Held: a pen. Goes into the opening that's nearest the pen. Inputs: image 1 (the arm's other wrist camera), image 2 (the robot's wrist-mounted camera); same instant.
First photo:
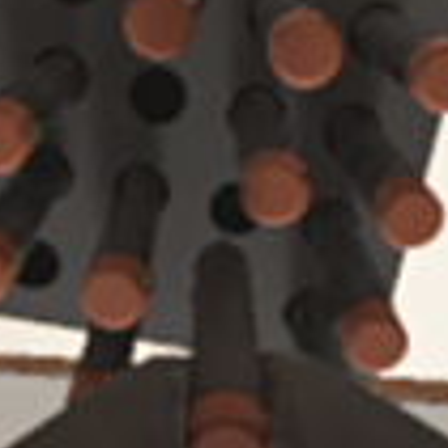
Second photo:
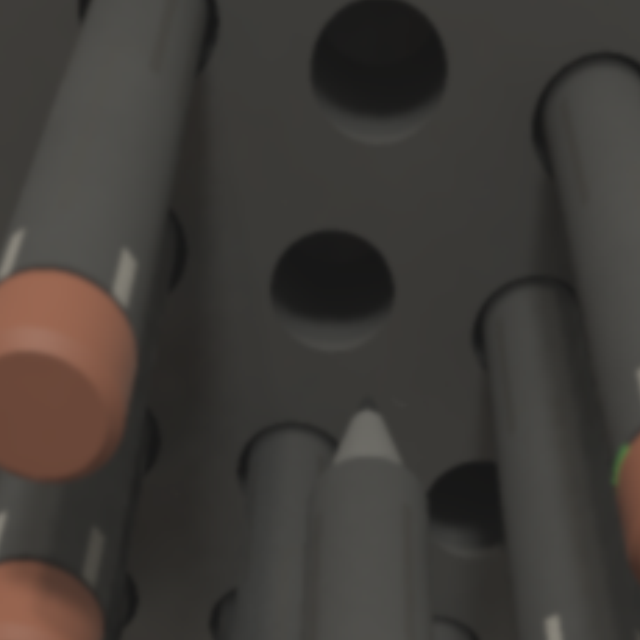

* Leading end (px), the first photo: (221, 239)
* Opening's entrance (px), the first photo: (236, 209)
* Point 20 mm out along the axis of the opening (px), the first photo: (238, 232)
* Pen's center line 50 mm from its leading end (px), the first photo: (223, 322)
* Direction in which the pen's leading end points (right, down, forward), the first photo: [0.01, -0.35, 0.94]
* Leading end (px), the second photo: (367, 400)
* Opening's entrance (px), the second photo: (332, 292)
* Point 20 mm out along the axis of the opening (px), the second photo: (329, 382)
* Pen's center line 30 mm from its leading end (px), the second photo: (367, 577)
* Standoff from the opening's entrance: 24.2 mm
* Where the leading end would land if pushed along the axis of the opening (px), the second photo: (367, 289)
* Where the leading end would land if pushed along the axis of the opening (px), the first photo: (220, 210)
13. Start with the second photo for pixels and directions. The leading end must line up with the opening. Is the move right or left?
Left
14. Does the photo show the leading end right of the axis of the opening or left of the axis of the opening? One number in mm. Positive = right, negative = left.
3.8
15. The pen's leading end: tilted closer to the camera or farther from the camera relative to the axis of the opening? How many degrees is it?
0°
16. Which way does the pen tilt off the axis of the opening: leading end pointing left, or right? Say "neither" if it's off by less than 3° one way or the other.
neither
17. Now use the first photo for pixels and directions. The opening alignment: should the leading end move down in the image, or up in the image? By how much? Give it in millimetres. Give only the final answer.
Up, 0.5 mm
